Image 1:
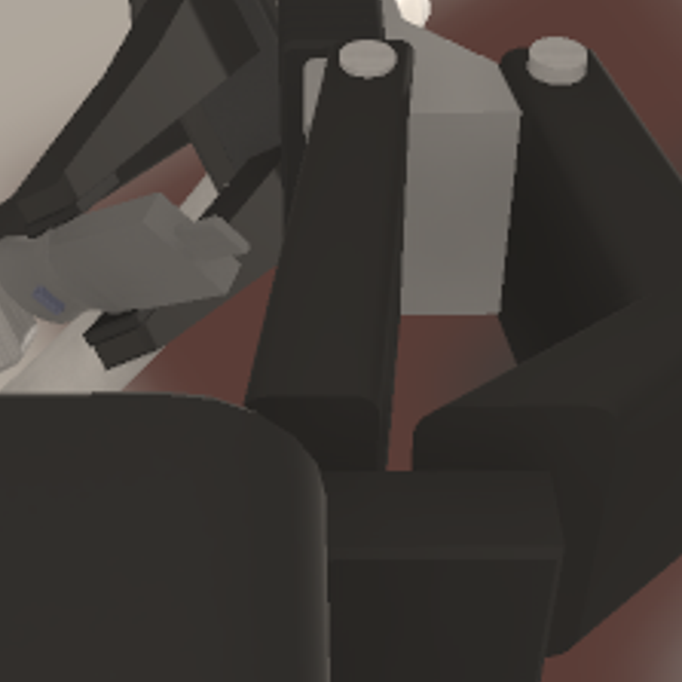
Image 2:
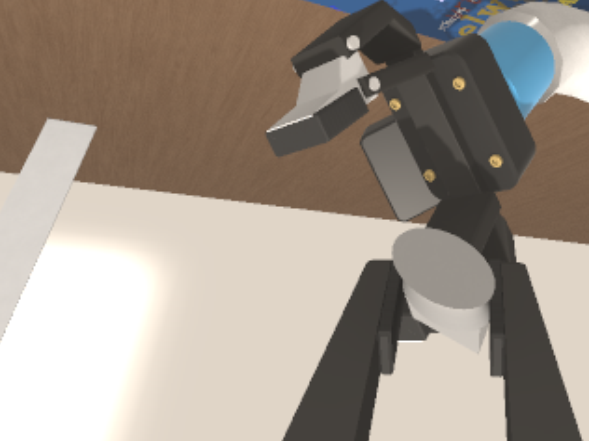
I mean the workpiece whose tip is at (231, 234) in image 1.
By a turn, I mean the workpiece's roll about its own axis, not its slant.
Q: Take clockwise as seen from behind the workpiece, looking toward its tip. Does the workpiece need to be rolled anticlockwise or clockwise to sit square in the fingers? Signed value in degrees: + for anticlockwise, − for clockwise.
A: +24
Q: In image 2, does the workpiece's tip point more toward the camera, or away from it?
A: away
